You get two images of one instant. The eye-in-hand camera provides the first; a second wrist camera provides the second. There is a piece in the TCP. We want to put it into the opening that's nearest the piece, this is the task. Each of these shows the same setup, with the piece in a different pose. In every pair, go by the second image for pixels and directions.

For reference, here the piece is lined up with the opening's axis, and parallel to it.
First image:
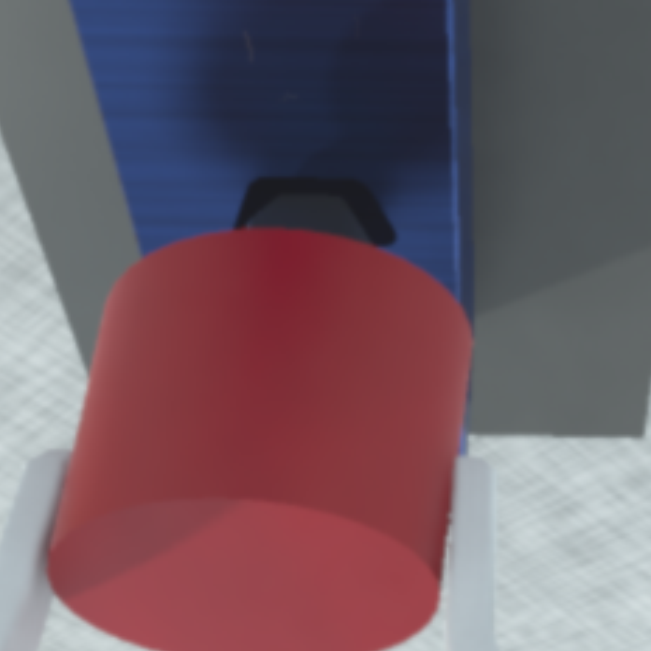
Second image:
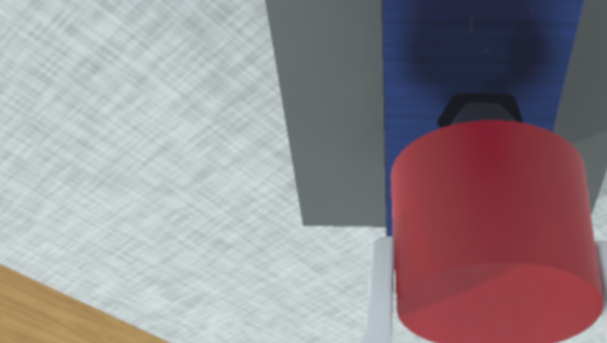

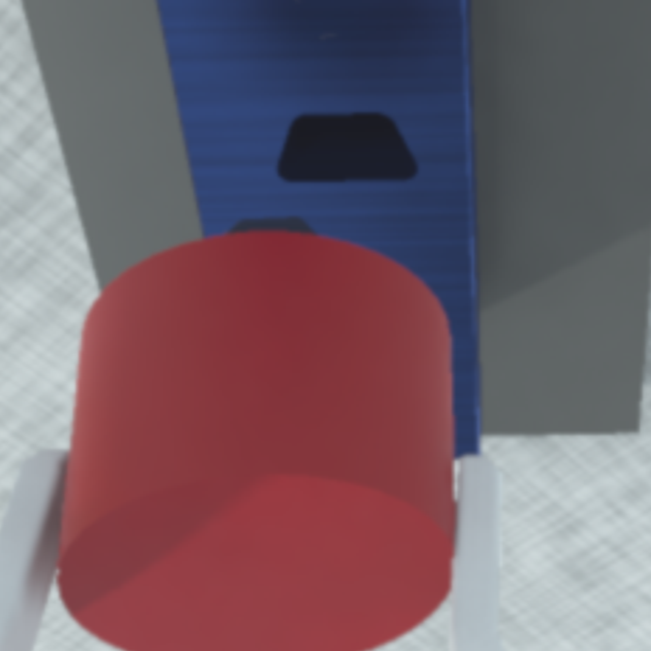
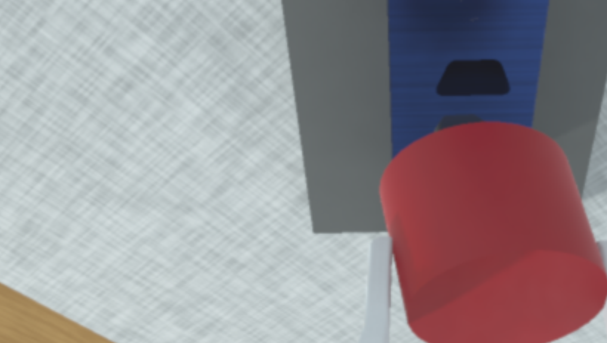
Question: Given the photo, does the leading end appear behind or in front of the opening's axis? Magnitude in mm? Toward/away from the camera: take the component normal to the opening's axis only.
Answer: 4 mm in front
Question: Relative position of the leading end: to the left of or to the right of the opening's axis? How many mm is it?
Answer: 5 mm left
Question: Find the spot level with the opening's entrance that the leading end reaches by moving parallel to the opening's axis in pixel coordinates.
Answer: [450, 66]
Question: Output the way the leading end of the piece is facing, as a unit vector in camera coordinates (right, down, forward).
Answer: [-0.12, -0.69, 0.71]
